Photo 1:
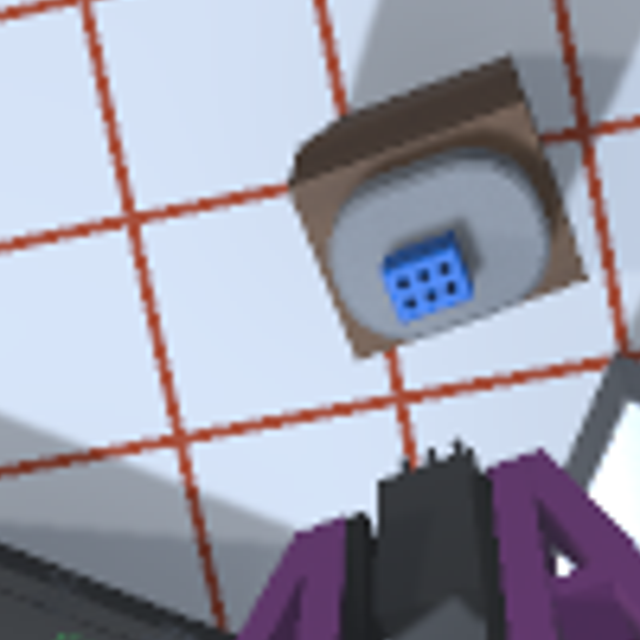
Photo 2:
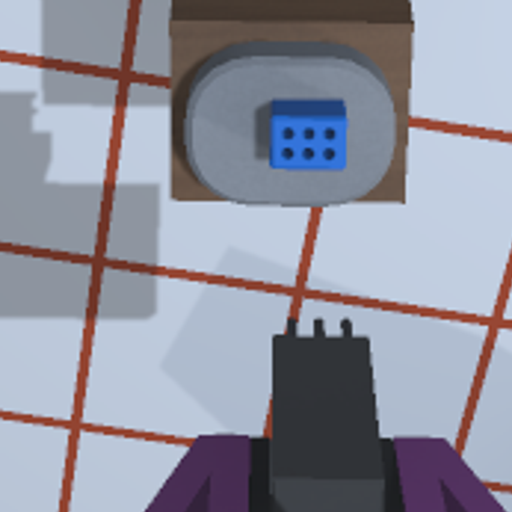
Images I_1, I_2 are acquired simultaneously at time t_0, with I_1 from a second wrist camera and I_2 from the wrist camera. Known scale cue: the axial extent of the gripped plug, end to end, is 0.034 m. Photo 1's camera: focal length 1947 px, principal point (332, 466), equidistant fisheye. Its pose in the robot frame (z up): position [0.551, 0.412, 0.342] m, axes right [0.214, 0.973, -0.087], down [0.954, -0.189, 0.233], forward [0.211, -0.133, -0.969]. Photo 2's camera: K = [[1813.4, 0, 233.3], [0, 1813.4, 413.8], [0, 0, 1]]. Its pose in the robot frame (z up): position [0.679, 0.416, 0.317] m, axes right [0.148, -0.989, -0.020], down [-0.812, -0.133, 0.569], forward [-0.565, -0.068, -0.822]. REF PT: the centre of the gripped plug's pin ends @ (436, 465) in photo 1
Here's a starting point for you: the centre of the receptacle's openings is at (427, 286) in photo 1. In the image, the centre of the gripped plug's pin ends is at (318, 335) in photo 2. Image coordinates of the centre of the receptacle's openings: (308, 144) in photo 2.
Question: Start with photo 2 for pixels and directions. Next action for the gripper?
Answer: It's lined up and straight, so guide it straight in.
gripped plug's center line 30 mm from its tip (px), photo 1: (442, 610)
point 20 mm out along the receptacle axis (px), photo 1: (429, 337)
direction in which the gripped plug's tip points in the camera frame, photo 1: [0.03, -0.36, 0.93]
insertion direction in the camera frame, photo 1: [0.04, -0.36, 0.93]
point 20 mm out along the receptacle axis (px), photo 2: (311, 199)
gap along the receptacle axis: 58.0 mm
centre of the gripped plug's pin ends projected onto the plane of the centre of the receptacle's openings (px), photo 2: (307, 142)
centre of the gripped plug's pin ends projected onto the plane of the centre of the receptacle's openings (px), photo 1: (429, 287)
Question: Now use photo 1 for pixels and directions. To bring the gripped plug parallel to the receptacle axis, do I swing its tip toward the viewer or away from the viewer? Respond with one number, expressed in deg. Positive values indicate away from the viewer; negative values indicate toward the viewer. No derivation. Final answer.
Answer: 0
